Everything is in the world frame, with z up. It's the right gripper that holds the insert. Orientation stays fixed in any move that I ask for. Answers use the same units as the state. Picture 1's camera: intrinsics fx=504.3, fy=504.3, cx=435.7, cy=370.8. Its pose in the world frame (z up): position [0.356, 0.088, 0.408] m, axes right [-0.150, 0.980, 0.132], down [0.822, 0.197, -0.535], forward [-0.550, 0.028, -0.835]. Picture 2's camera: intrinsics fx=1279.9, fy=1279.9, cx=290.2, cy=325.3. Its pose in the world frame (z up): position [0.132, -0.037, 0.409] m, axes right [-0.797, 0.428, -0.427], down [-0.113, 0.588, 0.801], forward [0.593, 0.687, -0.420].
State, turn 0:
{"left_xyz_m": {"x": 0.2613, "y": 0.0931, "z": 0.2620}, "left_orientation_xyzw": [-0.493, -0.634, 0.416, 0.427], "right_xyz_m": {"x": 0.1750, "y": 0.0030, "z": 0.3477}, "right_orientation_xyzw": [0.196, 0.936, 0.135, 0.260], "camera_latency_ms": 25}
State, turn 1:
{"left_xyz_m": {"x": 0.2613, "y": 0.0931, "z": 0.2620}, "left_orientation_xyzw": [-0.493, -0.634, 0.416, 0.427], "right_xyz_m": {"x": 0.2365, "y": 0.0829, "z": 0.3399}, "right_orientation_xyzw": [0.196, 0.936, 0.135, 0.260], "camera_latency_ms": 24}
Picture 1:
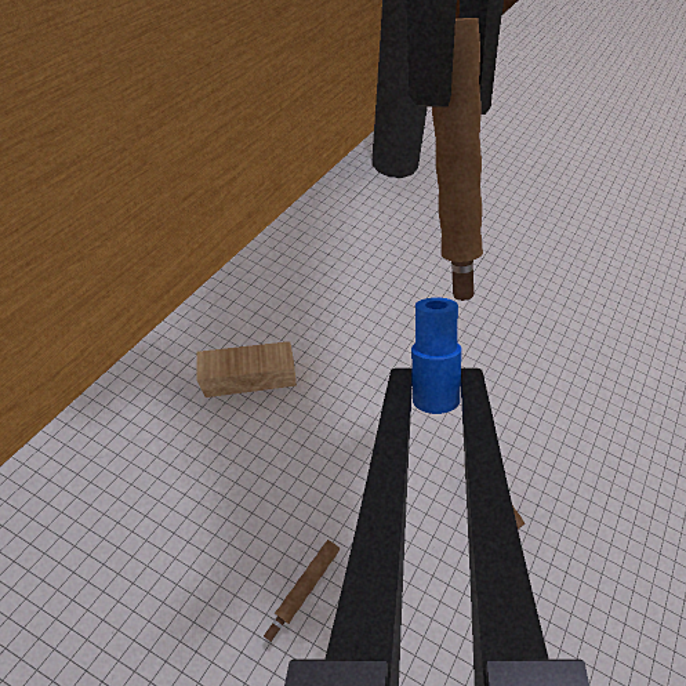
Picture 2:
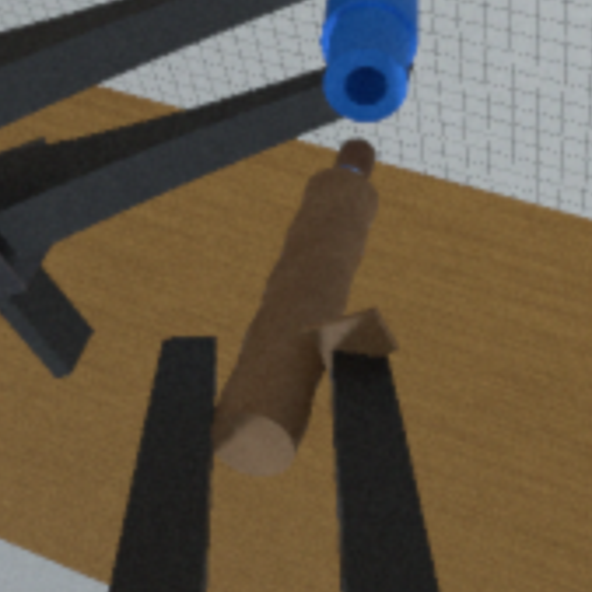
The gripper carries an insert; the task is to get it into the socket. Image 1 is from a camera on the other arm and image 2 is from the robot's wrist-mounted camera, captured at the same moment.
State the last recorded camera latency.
24 ms

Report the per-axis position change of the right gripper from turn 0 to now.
{"x": 0.0615, "y": 0.0799, "z": -0.0078}

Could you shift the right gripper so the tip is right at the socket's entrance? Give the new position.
{"x": 0.2354, "y": 0.0754, "z": 0.3320}
